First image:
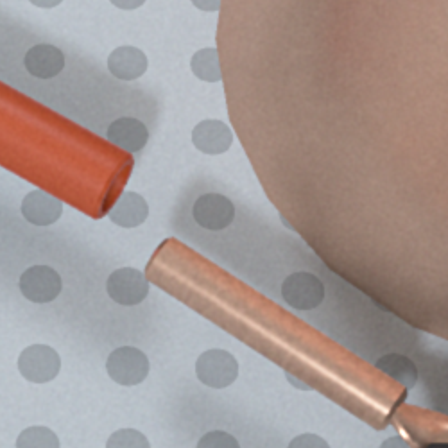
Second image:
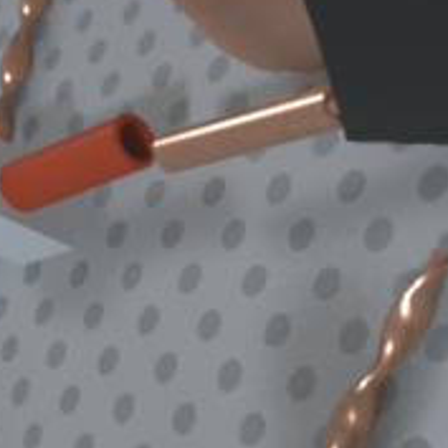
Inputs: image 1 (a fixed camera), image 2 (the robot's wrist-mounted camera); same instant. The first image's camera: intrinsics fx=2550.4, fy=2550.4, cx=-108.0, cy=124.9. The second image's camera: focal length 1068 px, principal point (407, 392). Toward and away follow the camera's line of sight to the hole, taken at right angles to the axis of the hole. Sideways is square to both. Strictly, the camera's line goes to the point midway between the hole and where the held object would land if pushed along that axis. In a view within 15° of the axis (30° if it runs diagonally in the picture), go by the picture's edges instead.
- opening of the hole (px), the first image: (116, 188)
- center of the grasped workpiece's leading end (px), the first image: (155, 255)
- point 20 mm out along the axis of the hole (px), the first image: (267, 273)
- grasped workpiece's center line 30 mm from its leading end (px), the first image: (383, 403)
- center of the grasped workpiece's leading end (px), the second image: (164, 154)
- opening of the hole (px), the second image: (136, 140)
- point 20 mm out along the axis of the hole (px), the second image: (230, 102)
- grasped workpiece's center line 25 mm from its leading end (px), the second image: (299, 116)
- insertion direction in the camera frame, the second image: [-0.81, 0.13, 0.57]
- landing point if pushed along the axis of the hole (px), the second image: (126, 169)
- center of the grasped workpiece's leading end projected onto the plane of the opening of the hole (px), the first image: (91, 218)
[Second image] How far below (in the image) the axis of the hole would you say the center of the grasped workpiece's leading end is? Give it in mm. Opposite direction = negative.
3
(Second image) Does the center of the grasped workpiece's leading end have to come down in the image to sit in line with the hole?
no
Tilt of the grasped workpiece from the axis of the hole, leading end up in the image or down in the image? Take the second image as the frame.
up
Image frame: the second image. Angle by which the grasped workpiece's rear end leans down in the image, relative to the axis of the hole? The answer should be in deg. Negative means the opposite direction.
4
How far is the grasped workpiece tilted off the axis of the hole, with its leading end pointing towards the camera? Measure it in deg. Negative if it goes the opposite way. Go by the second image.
1
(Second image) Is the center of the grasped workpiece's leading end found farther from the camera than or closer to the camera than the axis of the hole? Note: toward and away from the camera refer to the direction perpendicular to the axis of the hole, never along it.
closer
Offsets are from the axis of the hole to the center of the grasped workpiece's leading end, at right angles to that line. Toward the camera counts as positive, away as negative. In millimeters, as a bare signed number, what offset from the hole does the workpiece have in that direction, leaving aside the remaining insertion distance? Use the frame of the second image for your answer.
4
